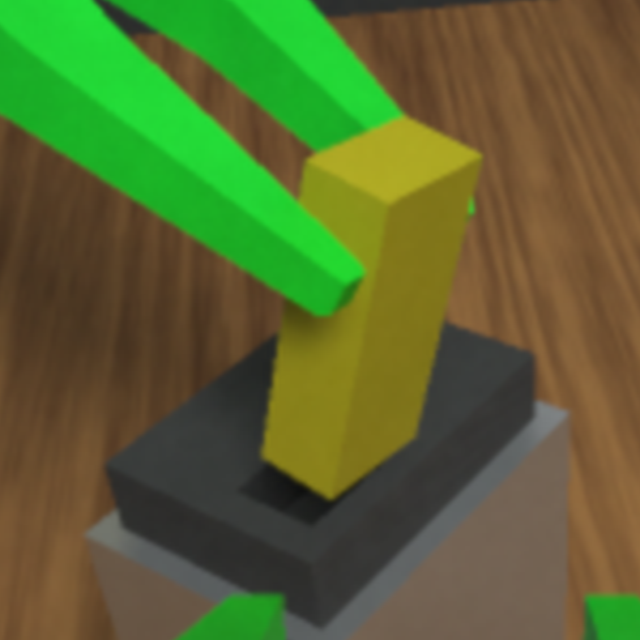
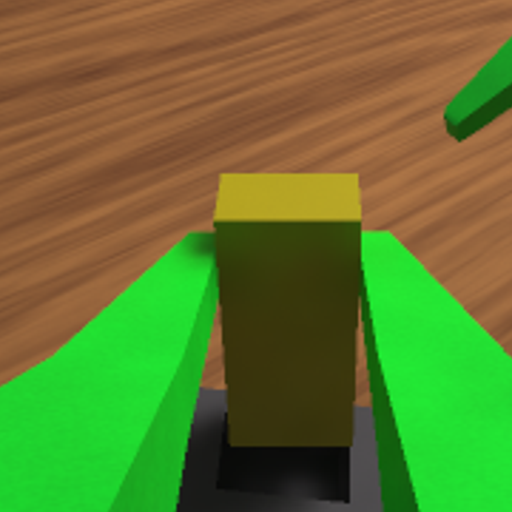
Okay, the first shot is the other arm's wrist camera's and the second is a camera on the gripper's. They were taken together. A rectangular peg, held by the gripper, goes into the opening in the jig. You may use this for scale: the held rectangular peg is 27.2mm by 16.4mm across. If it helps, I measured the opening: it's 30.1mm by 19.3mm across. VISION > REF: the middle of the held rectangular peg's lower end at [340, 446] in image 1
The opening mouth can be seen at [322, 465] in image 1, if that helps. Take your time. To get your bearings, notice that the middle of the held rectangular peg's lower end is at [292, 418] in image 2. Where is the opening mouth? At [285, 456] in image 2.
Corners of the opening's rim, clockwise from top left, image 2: [224, 412], [349, 426], [349, 503], [215, 488]

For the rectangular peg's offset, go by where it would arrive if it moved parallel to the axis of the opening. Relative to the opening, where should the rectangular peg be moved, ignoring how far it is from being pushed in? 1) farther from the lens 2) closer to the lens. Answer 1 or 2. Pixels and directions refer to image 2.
2

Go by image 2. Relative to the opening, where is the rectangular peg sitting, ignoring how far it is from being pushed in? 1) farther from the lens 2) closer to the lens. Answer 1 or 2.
1
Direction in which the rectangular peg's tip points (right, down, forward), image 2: [0.00, 0.84, 0.54]
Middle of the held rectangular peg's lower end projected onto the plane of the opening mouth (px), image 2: [287, 434]
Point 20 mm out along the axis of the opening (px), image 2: [298, 410]

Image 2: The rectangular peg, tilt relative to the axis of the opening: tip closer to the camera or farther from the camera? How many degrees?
Closer, 9.3°

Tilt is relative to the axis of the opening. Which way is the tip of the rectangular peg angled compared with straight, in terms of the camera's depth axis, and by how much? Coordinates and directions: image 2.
Toward the camera, 9.3°

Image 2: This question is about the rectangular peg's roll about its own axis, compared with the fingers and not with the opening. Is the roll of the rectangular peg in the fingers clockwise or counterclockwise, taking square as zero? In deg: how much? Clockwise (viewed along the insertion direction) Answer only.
0.0°
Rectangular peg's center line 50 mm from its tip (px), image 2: [289, 241]
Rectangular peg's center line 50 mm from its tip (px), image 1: [385, 215]

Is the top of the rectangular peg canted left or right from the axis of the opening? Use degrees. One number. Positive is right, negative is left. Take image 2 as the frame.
-11.2

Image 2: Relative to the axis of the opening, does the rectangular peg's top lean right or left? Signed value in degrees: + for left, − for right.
11.2
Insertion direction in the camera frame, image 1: [0.04, 0.73, 0.68]
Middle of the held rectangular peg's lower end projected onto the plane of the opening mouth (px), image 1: [344, 475]
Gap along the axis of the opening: 7 mm
